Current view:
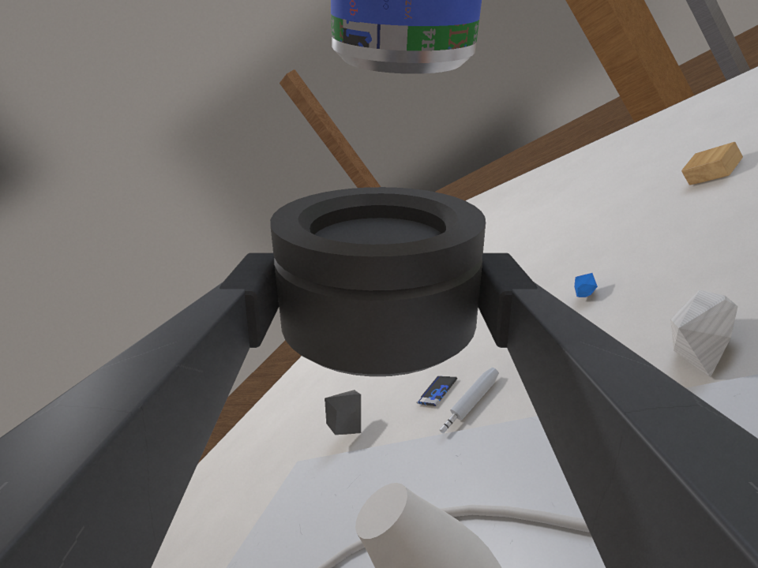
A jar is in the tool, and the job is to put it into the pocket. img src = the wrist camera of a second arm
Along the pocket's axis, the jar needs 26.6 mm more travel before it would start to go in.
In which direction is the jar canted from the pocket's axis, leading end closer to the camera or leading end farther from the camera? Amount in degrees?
Farther, 8.7°
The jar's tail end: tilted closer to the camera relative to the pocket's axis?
Yes
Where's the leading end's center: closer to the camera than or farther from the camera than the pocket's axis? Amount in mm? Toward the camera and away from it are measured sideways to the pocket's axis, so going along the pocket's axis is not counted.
Farther, 5.9 mm
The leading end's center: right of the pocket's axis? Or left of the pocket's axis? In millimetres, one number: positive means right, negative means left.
+4.5
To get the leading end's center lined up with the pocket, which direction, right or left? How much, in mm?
Left, 4.5 mm
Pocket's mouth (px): (377, 215)
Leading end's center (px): (402, 60)
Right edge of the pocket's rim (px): (446, 215)
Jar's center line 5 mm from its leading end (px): (404, 28)
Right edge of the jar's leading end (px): (461, 62)
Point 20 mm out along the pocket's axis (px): (377, 103)
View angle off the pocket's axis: 71.7°
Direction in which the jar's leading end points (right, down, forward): [-0.03, 0.82, 0.57]
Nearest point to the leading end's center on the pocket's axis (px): (376, 61)
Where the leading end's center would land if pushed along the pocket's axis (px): (400, 206)
